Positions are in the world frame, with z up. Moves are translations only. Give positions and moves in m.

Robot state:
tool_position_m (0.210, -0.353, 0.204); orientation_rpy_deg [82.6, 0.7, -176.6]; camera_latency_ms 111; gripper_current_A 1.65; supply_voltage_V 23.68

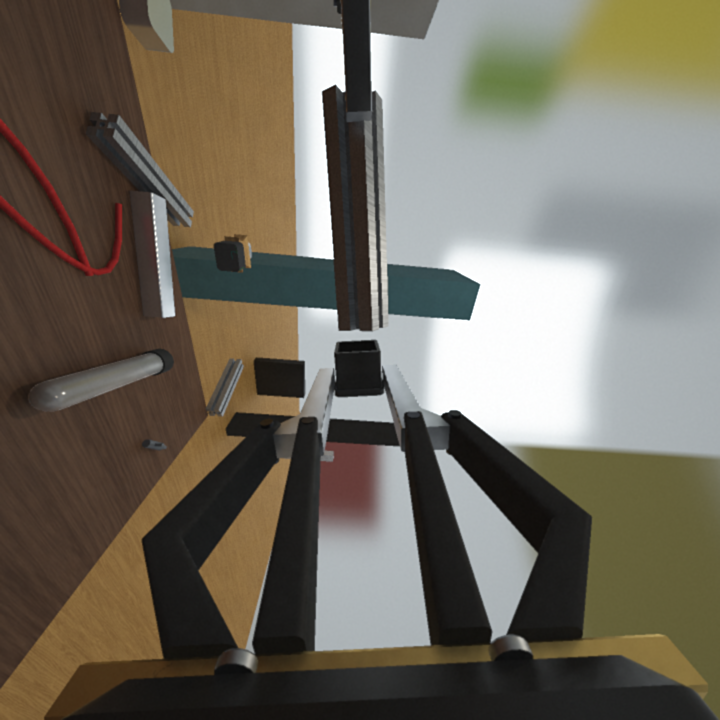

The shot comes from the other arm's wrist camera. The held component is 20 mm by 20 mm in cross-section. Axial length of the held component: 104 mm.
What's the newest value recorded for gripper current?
1.65 A
